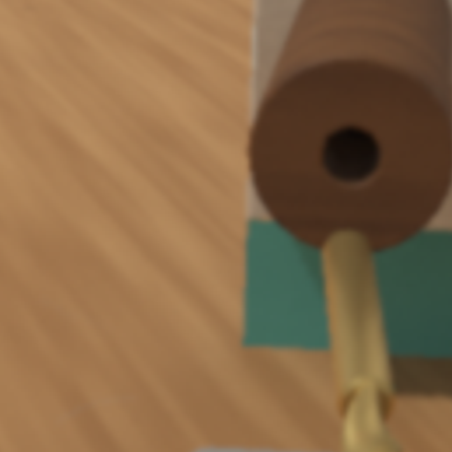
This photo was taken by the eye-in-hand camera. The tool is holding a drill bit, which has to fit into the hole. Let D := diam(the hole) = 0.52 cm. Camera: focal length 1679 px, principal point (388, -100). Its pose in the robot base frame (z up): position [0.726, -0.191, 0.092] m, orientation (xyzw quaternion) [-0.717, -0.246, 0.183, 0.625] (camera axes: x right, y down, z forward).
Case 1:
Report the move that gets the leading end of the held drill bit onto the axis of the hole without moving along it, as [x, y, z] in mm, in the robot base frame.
[0.0, 0.0, 8.5]
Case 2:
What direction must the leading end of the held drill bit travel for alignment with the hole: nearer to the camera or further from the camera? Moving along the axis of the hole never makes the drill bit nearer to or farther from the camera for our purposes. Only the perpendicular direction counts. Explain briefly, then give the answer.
Leading end at (347, 250), hole at (351, 156)
Gap along the axis ≈ 0.4 mm
Pushed straight in, it lands at (347, 249)
Its miss has a component of 92.3 px further from the camera
Scale that way ≈ 10.9 px/mm
Offset = 92.3 / 10.9 = 8.5 mm
Answer: nearer
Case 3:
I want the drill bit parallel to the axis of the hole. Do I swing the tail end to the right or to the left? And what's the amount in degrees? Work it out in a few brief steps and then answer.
Leading end at (347, 250)
30 mm back along its center line: (369, 431)
If it were straight, that would be at (322, 402)
The difference has a component of 52.2 px to the right
At about 14.14 px/mm, that's 52.2 / 14.14 = 3.7 mm
Its tail end leans asin(3.7 / 30) = 7° that way, so its leading end points to the left
Answer: 7 degrees left
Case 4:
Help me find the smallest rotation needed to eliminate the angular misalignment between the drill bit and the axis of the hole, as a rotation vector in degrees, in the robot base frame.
[-3, -2, -7]
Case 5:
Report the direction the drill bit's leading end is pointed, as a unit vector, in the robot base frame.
[-0.65, 0.76, 0.07]
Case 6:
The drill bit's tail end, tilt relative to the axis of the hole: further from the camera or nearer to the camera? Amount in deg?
3 degrees further
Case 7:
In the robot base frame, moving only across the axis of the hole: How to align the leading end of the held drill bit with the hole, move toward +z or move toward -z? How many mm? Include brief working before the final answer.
Move to the right ≈ -1.1 mm, along [0.83, 0.55, -0.12]
Move further from the camera ≈ -8.5 mm, along [-0.10, -0.07, -0.99]
z: -1.1 × -0.12 + -8.5 × -0.99 = 8.5 mm
Answer: 8.5 mm +z
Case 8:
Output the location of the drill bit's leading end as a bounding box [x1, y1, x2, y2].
[327, 232, 366, 268]
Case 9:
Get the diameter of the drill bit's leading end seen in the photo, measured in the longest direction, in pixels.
39
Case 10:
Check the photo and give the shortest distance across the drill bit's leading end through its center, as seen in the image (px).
36
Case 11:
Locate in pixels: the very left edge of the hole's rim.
(322, 151)
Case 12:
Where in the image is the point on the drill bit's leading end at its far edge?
(343, 268)
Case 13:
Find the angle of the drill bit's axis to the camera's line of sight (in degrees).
25
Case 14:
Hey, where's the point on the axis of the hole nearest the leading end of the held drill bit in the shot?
(351, 157)
